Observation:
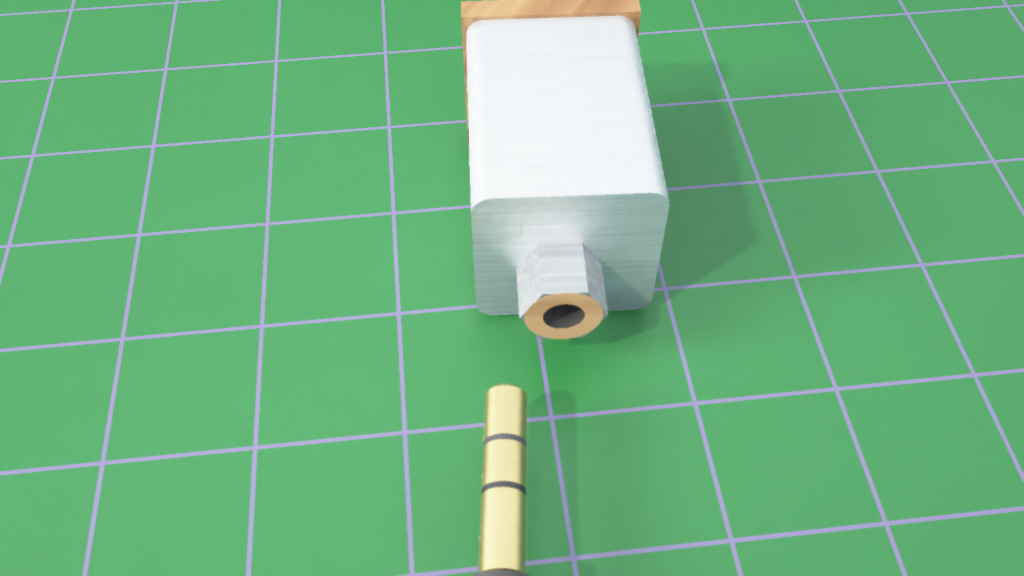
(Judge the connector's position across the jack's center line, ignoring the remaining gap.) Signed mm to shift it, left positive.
-9.7 mm

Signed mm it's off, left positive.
9.7 mm

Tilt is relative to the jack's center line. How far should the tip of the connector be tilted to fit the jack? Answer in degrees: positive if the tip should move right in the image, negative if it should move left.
-3.7°

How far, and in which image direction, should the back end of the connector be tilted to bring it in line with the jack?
3.7° to the right

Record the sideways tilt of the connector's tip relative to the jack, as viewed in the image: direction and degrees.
Right, 3.7°

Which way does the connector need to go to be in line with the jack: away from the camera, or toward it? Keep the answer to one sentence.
It needs to go toward the camera.
